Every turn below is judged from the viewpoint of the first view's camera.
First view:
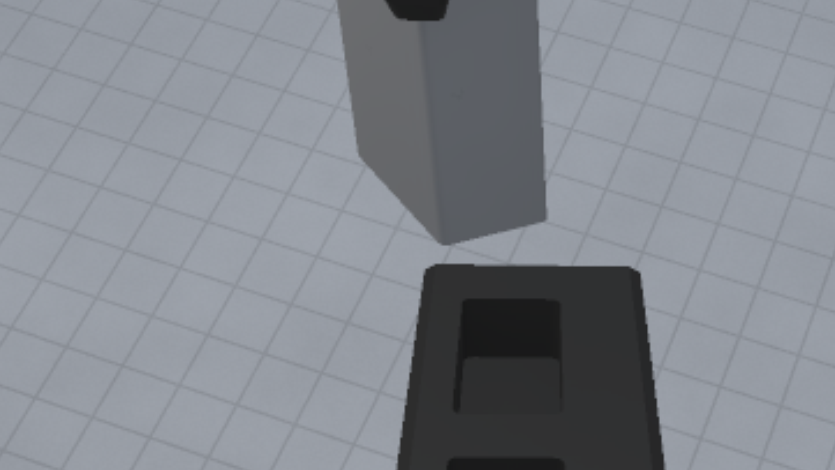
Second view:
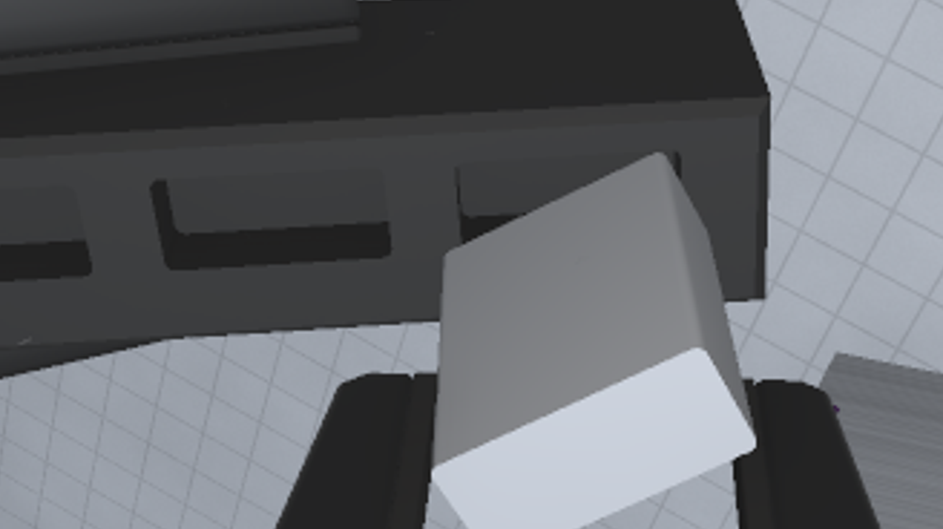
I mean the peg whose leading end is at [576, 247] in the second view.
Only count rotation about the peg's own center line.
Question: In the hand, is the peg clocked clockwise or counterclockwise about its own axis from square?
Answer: counterclockwise
